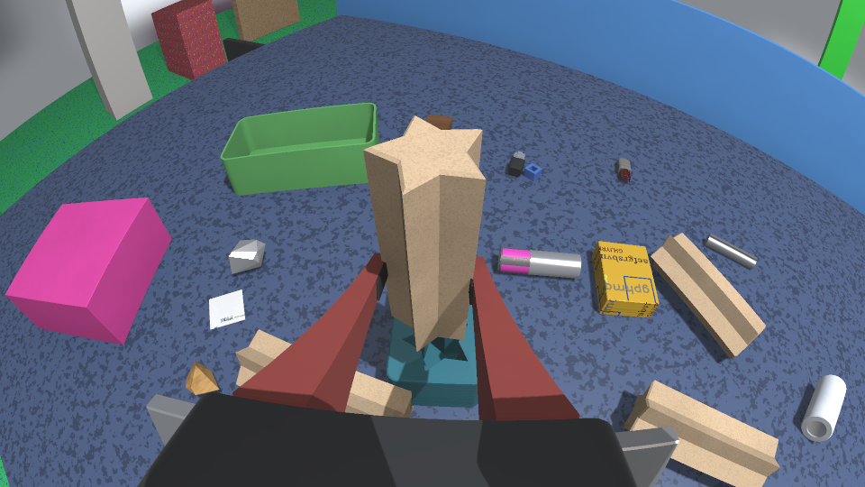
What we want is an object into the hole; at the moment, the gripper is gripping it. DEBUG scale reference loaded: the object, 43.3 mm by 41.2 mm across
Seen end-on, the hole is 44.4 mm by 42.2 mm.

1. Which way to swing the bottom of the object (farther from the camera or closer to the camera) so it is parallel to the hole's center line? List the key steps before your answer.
If it were straight, the object would be seen about 32° from end-on
It's seen about 28° from end-on
Its upper end leans 32 - 28 = 4° closer to the camera, so its bottom points farther from the camera
Answer: Closer
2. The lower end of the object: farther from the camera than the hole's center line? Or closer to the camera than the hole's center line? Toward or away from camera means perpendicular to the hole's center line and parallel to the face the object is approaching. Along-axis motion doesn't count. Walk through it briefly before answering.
Bottom at x=431, y=318, hole at x=438, y=340
Gap along the axis ≈ 31.8 mm
Pushed straight in, it lands at x=432, y=344
Its miss has a component of 3.8 px closer to the camera
Scale that way ≈ 1.38 px/mm
Offset = 3.8 / 1.38 = 2.8 mm
Answer: Closer
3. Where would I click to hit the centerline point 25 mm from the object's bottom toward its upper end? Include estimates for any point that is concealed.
x=431, y=296
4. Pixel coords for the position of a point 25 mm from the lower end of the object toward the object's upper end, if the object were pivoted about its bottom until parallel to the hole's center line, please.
x=431, y=293
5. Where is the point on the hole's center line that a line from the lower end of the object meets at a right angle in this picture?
x=439, y=314
